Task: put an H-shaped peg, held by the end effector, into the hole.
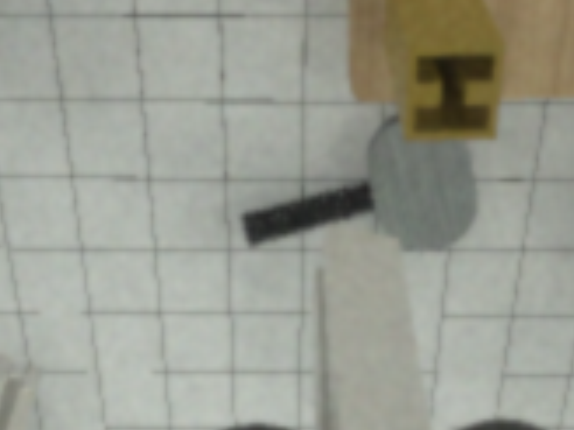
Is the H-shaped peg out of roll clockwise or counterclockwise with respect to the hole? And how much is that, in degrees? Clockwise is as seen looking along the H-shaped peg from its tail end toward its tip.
Clockwise, 14°

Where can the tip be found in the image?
(354, 262)

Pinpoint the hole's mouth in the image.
(453, 94)

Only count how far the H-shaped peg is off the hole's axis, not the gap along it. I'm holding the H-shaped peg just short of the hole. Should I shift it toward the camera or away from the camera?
I should shift it toward the camera.

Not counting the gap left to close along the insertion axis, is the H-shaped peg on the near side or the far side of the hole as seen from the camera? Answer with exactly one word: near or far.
far

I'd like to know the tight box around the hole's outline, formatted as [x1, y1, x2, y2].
[413, 53, 494, 132]

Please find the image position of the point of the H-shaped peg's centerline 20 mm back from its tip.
(360, 329)

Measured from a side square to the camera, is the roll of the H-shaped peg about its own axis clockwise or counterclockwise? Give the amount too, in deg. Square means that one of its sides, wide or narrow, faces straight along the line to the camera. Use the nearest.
Clockwise, 20°

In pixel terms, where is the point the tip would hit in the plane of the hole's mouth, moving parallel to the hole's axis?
(351, 234)

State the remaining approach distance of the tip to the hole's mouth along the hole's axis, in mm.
9 mm

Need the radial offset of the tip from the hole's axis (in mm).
27 mm
